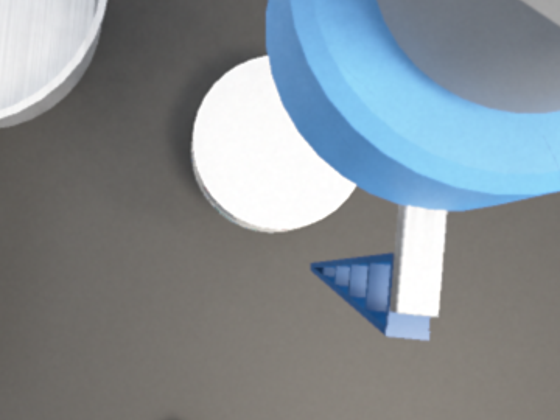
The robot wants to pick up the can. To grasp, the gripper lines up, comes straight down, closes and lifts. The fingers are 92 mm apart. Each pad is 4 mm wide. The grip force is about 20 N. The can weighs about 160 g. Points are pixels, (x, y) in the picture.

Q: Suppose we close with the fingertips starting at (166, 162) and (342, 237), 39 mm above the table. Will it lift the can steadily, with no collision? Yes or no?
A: No
